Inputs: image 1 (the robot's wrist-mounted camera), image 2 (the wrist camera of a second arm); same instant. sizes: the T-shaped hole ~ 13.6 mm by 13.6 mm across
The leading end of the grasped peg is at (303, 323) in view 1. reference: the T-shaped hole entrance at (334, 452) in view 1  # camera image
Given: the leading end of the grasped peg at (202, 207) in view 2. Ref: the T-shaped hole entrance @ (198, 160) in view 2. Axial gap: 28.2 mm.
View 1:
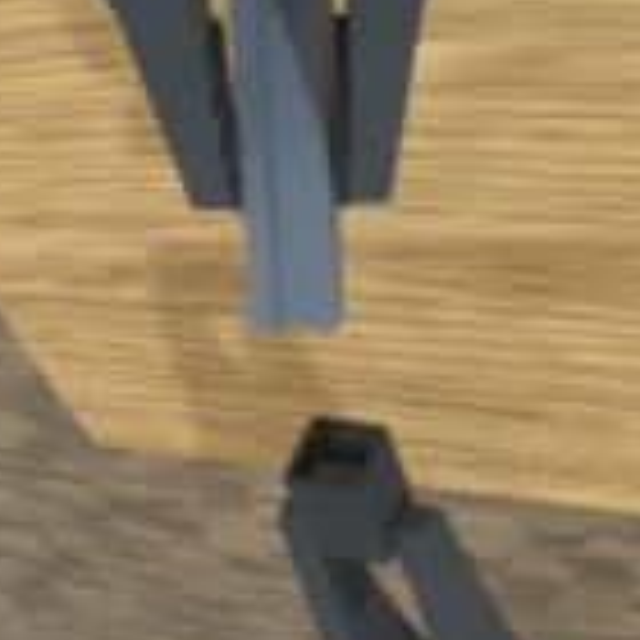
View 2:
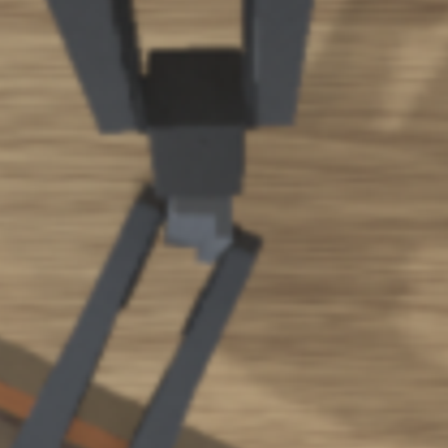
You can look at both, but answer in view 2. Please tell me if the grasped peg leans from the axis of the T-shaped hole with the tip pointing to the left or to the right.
Right

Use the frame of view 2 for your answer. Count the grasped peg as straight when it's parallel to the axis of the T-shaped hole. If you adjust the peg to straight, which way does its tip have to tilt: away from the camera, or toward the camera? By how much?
Away from the camera, 20.8 degrees

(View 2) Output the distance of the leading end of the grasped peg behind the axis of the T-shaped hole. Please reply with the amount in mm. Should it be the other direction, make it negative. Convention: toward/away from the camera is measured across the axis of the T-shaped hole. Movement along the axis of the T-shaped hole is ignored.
5.5

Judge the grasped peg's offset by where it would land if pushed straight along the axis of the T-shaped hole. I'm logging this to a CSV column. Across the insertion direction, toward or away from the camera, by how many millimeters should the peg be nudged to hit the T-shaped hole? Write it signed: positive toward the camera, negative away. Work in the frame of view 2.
5.5
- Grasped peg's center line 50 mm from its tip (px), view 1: (289, 32)
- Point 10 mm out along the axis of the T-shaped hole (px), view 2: (200, 186)
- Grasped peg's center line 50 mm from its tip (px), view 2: (189, 234)
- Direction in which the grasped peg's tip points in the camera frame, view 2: [0.10, -0.05, -0.99]
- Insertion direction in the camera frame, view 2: [0.01, -0.40, -0.92]
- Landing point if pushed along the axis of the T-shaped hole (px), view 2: (198, 134)
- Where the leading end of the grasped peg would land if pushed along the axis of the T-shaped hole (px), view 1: (345, 429)
